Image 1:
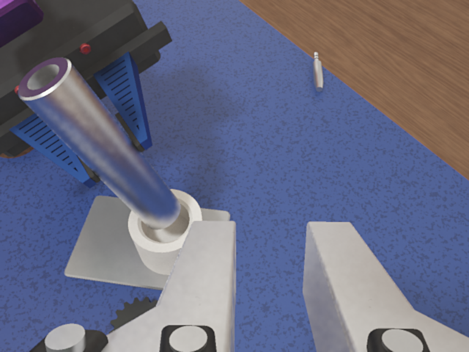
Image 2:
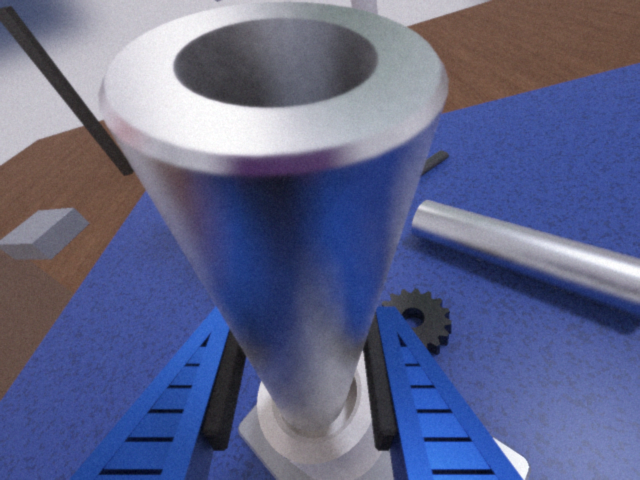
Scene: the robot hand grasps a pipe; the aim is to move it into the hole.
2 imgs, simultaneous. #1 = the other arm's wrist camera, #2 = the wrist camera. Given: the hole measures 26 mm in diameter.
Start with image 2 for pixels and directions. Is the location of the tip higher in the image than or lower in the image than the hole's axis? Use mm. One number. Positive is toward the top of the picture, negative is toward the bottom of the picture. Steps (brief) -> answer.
Tip at (311, 390), hole at (315, 389)
Gap along the axis ≈ 4.7 mm
Pushed straight in, it lands at (315, 395)
Its miss has a component of 6.4 px toward the bottom of the picture
Scale that way ≈ 3.33 px/mm
Offset = 6.4 / 3.33 = 1.9 mm
Answer: -1.9

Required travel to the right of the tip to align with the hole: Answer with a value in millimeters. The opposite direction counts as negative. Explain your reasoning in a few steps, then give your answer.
Tip at (311, 390), hole at (315, 389)
Gap along the axis ≈ 4.7 mm
Pushed straight in, it lands at (315, 395)
Its miss has a component of 0.0 px to the left
Scale that way ≈ 3.1 px/mm
Offset = 0.0 / 3.1 = 0.0 mm
Answer: 0.0

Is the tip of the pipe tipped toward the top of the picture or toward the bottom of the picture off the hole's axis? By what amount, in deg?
9° up

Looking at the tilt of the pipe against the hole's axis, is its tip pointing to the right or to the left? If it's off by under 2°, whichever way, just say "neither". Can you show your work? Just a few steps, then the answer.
Tip at (311, 390)
50 mm back along its center line: (304, 325)
If it were straight, that would be at (240, 290)
The difference has a component of 65.3 px to the right
At about 5.18 px/mm, that's 65.3 / 5.18 = 12.6 mm
Its top leans asin(12.6 / 50) = 15° that way, so its tip points to the left
Answer: Left
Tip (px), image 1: (162, 211)
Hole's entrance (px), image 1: (165, 219)
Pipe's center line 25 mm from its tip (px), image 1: (138, 185)
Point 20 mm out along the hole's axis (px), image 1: (159, 198)
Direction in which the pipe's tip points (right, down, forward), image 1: [0.31, 0.56, 0.77]
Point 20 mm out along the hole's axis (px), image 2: (295, 361)
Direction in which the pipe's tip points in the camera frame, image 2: [0.00, 0.61, 0.79]
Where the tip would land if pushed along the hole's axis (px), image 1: (163, 216)
